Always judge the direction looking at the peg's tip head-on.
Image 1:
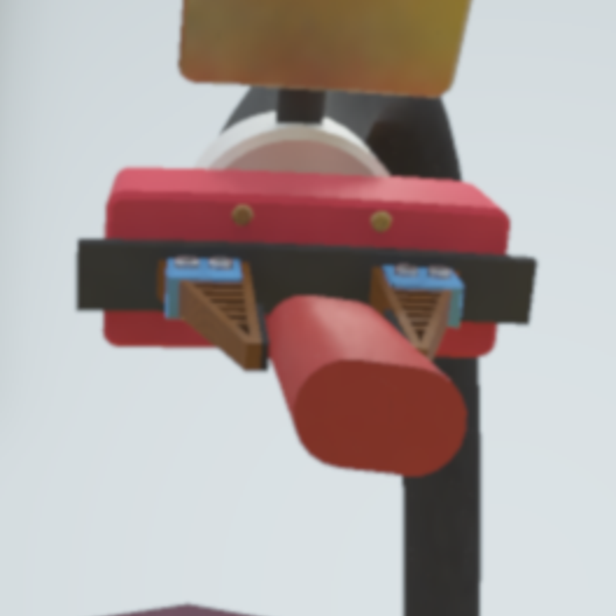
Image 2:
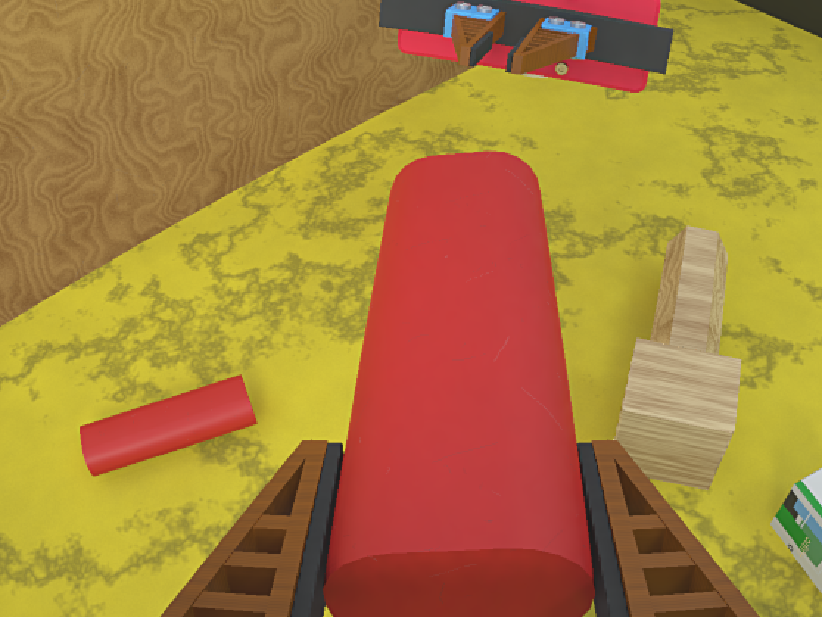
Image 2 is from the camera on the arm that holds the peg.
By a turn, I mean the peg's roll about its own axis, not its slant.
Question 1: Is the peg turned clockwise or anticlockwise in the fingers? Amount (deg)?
5.4 degrees clockwise
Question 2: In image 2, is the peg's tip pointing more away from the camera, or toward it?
away
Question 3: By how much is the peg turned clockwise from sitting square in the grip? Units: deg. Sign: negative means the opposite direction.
+5.4
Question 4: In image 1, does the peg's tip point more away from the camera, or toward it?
toward
